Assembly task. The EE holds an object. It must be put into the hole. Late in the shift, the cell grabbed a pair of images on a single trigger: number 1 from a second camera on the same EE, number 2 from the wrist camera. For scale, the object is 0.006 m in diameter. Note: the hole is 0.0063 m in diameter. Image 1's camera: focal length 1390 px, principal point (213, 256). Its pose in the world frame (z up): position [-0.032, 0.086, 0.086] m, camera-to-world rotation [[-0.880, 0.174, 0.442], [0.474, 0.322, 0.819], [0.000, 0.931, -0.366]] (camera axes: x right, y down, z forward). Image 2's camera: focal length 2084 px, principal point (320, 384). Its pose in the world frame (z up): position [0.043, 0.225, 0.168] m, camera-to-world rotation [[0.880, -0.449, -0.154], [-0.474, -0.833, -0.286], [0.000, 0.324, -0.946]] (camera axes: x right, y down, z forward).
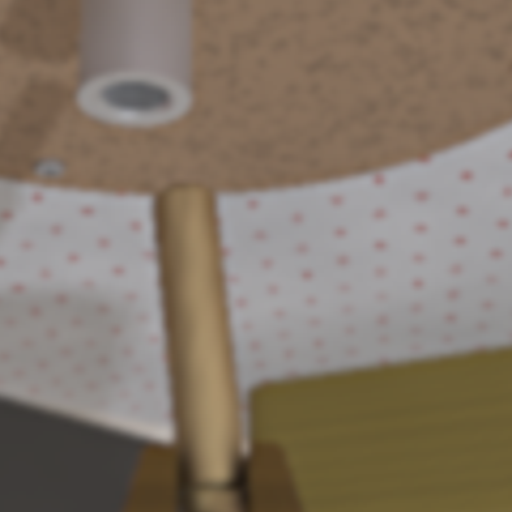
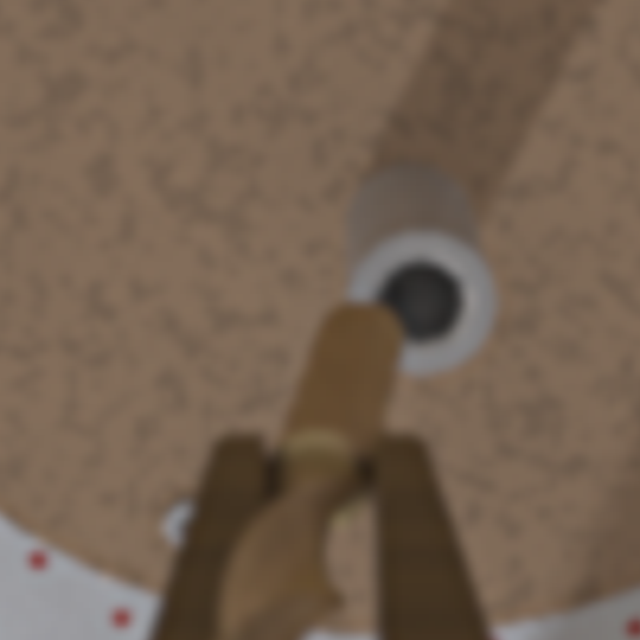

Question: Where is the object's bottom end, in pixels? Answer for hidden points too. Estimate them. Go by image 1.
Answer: (183, 194)
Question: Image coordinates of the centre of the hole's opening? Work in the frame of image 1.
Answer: (134, 100)
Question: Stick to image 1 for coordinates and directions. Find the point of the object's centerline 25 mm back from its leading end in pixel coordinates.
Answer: (211, 466)
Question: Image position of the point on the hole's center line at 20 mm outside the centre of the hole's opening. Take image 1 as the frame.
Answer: (129, 304)
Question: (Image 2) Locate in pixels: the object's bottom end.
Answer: (360, 339)
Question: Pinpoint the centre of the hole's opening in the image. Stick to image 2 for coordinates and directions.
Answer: (422, 304)
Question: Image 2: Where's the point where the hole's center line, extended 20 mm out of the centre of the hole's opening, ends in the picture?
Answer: (436, 396)
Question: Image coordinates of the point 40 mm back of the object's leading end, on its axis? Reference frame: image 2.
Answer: (290, 578)
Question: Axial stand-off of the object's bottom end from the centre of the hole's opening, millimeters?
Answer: 9.4 mm
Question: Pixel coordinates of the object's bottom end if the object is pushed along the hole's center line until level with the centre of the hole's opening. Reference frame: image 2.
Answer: (358, 299)
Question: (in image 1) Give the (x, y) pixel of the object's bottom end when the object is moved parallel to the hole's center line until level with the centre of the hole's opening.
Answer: (183, 101)
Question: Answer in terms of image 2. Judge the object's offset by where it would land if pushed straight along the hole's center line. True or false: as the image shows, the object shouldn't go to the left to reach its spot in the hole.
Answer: True
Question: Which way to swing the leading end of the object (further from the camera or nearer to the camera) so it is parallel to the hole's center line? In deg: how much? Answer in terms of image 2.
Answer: nearer, 1 deg
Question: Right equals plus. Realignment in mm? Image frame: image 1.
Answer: -4.6 mm
